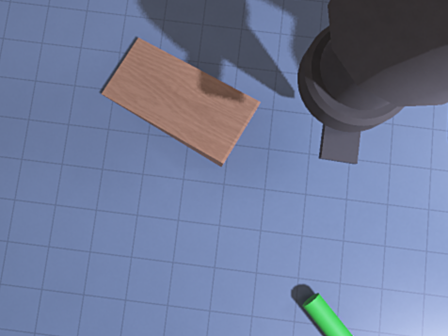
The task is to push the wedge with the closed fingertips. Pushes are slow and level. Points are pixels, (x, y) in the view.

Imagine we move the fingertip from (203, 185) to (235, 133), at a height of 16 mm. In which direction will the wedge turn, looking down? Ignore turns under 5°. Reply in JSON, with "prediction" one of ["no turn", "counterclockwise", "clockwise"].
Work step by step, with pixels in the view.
In the view, it goes mostly up.
The center of mass is at (195, 108).
The push's line passes right of the center of mass.
Pushing up, right of the center of mass, turns it counterclockwise.
Answer: {"prediction": "counterclockwise"}
